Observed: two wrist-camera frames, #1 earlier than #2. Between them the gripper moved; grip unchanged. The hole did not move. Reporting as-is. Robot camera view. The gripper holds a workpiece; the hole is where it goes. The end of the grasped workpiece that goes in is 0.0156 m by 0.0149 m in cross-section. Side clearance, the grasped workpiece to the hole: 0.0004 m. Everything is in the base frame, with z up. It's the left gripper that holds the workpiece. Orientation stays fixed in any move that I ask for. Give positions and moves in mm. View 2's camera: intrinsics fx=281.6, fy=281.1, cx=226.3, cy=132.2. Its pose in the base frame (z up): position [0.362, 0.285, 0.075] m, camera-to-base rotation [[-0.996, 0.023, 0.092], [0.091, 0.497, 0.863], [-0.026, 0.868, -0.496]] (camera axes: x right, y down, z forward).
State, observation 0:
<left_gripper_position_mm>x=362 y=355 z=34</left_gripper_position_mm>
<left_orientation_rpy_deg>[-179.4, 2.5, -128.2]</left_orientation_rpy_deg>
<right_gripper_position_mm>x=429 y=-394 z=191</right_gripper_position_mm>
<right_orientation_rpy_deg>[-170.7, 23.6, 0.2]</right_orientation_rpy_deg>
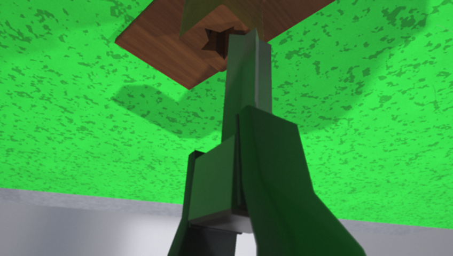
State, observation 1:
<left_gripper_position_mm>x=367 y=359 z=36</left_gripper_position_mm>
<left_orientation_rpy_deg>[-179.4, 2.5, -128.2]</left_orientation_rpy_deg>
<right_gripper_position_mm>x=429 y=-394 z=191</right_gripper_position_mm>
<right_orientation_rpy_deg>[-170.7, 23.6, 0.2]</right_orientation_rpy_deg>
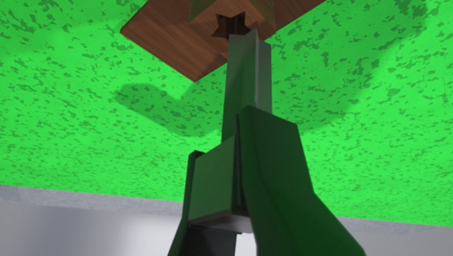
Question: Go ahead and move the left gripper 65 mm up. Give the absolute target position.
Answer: x=367 y=359 z=101
